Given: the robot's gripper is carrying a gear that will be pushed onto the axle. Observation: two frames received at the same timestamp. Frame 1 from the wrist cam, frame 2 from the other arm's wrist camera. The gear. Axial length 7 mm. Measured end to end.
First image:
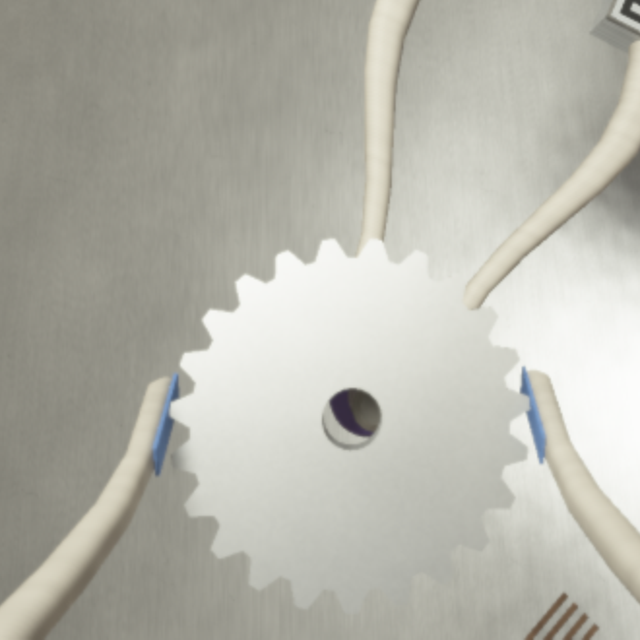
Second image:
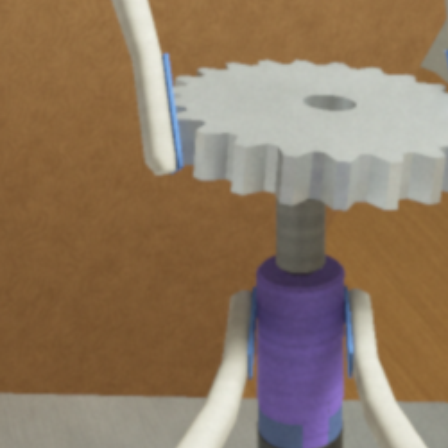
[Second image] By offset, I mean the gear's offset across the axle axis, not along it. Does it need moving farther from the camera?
No.
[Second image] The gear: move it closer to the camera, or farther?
Closer
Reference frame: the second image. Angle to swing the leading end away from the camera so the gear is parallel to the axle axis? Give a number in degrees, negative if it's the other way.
-1
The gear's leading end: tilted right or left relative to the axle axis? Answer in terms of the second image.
left
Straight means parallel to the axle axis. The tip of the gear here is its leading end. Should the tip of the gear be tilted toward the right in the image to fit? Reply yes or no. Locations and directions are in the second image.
yes
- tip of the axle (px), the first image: (377, 407)
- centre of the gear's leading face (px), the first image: (352, 414)
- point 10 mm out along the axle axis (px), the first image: (383, 416)
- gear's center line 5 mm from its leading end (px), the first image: (352, 417)
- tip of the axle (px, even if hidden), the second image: (300, 184)
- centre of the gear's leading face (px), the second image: (325, 143)
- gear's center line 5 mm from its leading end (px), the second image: (328, 115)
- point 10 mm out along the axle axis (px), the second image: (300, 128)
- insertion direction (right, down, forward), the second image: [-0.02, 0.97, 0.23]
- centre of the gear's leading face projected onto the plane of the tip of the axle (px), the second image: (325, 179)
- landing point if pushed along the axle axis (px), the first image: (349, 408)
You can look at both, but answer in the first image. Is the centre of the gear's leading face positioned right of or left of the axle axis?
left
